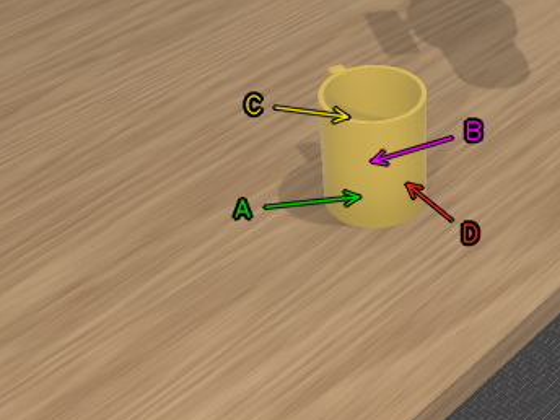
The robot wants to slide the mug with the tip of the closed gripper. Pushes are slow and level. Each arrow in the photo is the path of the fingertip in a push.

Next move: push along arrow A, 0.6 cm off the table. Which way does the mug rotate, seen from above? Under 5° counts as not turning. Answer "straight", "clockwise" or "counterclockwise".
counterclockwise
